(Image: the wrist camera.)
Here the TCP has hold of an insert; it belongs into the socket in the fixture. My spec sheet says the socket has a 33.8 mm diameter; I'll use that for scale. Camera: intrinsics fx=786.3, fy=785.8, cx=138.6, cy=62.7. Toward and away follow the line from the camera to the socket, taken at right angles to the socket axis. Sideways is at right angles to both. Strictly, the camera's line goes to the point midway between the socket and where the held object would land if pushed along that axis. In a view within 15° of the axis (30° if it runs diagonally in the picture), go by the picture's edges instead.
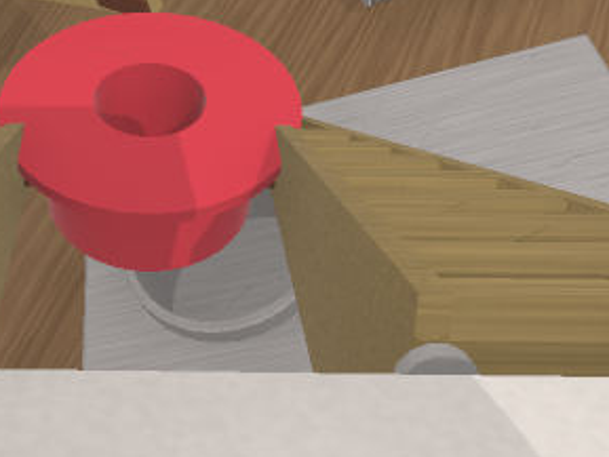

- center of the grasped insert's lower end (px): (149, 188)
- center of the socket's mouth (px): (221, 227)
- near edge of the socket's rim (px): (268, 305)
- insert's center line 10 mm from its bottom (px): (149, 143)
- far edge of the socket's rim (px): (183, 163)
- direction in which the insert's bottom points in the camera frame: [0.00, 0.78, 0.62]
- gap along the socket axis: 15.6 mm
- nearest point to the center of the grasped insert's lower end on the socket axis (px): (194, 175)
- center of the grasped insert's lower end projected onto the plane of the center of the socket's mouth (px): (179, 239)

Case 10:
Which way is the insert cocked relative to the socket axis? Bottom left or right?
left

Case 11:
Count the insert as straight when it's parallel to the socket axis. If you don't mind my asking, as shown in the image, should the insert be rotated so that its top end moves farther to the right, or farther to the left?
Its top end should move 21.2° farther to the left.
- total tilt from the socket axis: 21.3 degrees
